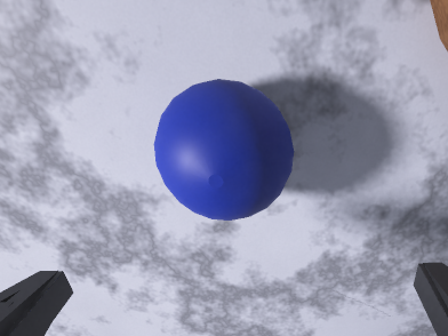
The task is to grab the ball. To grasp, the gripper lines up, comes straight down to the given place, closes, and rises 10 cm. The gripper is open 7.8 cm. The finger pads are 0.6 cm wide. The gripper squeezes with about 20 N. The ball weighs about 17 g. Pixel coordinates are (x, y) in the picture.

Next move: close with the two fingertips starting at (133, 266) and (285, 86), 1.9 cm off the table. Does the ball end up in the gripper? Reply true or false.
true
